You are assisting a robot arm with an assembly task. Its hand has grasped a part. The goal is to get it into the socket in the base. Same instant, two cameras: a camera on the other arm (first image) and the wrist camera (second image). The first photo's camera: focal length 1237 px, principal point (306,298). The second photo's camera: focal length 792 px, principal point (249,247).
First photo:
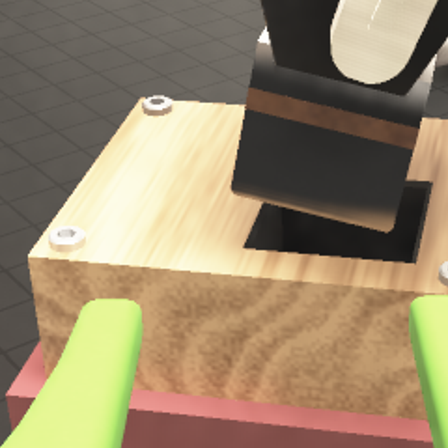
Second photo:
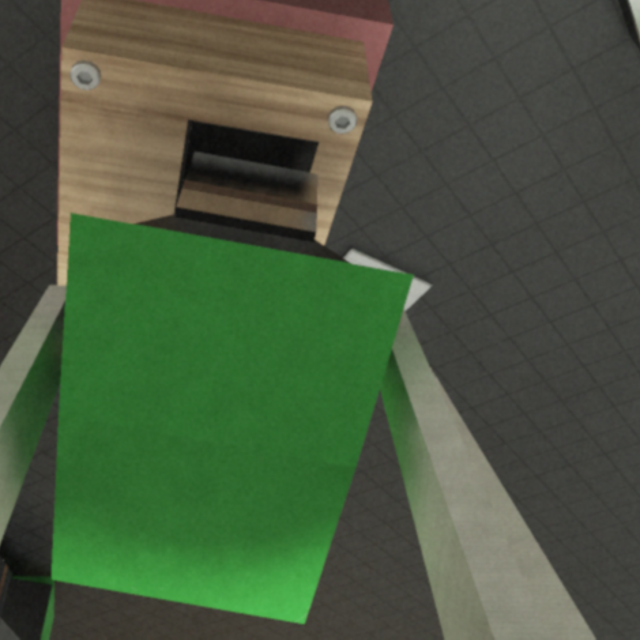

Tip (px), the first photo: (321,182)
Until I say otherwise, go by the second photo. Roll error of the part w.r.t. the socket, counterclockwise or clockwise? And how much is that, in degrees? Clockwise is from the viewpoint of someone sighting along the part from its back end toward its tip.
Counterclockwise, 1.7°
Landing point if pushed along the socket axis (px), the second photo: (248,194)
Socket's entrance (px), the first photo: (342,213)
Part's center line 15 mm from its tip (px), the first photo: (338,106)
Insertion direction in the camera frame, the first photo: [0.01, 0.84, 0.55]
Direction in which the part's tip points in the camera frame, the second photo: [0.08, -0.52, 0.85]
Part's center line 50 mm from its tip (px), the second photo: (224,340)
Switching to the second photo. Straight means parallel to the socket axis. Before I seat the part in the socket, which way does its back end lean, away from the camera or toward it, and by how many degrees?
Toward the camera, by 11.5 degrees.
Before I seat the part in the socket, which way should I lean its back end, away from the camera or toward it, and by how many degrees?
Away from the camera, by 11.5 degrees.
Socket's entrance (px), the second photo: (242,182)
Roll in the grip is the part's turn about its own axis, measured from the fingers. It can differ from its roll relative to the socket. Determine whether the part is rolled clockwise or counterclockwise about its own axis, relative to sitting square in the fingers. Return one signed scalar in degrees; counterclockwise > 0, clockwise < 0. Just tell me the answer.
-9.2
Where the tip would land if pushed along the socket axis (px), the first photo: (321,217)
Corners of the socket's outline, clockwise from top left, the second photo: (191,123), (314,144), (288,234), (177,216)
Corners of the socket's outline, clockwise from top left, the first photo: (281,172), (427,183), (411,260), (249,246)
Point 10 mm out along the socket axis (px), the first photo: (342,165)
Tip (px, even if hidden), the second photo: (247,213)
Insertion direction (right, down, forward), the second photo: [0.04, -0.68, 0.73]
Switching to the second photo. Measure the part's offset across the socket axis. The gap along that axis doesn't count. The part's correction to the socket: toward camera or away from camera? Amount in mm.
Toward camera, 3.9 mm.
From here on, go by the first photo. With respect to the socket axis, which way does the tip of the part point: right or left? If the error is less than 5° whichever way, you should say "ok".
Left
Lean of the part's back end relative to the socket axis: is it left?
No
